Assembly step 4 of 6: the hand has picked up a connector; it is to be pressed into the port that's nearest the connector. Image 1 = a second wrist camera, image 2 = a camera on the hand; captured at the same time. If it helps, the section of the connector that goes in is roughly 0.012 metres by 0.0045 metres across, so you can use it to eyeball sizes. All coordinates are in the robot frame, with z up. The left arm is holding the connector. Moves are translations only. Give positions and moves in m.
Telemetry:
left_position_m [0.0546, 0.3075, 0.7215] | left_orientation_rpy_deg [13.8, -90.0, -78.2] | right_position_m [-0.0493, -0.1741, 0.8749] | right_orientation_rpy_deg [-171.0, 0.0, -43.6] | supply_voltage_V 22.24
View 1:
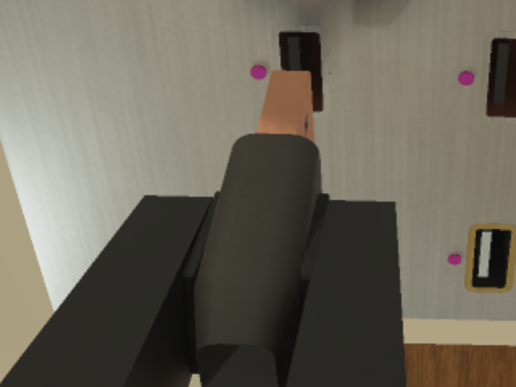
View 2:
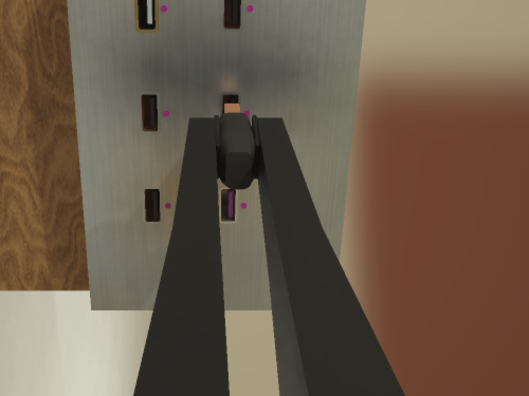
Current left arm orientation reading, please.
[13.8, -90.0, -78.2]
